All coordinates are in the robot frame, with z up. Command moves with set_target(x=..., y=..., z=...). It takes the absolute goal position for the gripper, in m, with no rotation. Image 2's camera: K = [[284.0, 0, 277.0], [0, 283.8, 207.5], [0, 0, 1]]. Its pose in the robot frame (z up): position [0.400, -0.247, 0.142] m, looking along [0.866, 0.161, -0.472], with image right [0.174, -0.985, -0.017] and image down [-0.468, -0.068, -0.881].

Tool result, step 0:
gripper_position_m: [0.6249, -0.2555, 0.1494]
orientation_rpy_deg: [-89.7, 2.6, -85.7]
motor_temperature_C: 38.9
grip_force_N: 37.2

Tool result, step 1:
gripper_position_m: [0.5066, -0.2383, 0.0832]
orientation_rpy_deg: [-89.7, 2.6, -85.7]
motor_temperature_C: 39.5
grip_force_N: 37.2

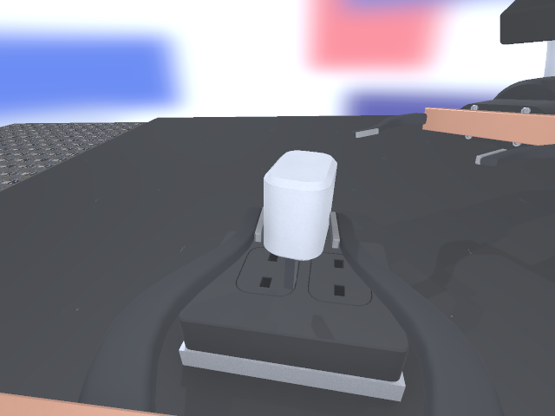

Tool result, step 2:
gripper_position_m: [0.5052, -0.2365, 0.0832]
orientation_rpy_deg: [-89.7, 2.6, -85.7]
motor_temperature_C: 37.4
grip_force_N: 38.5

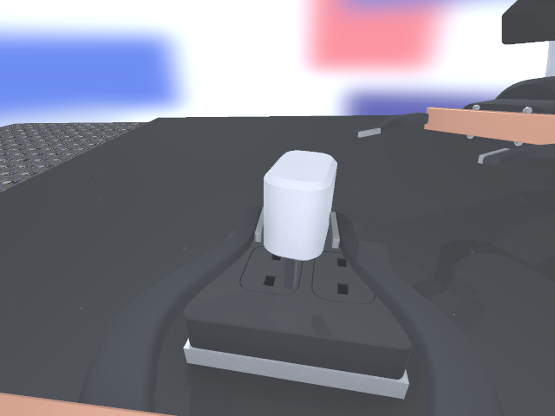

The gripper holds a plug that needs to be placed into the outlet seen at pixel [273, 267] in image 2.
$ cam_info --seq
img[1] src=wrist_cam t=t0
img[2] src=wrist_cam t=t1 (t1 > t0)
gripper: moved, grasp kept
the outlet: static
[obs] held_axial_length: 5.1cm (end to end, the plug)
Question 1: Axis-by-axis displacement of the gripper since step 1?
[-0.0014, 0.0018, 0.0000]
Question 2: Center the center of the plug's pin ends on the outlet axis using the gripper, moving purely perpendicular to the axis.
set_target(x=0.5298, y=-0.2208, z=0.0832)
